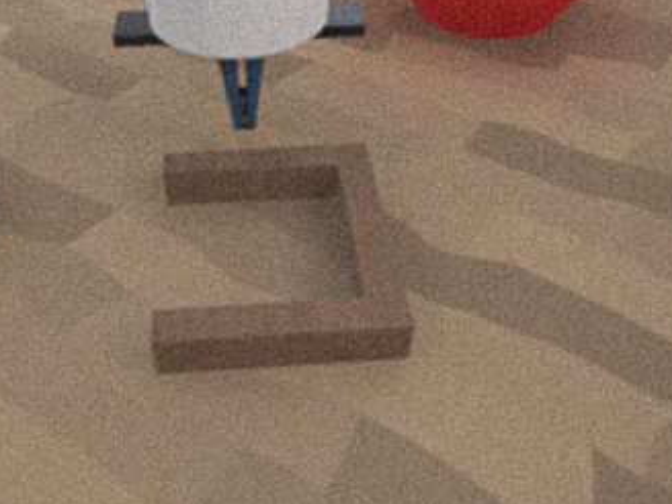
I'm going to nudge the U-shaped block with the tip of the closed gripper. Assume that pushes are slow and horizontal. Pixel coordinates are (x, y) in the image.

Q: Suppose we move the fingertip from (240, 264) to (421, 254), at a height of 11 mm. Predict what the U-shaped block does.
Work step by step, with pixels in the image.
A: In the image, it goes mostly right.
The center of mass is at (301, 243).
The push's line passes below the center of mass.
Pushing right, below the center of mass, turns it counterclockwise.
Answer: It slides, and turns counterclockwise by about 10° (seen from above).
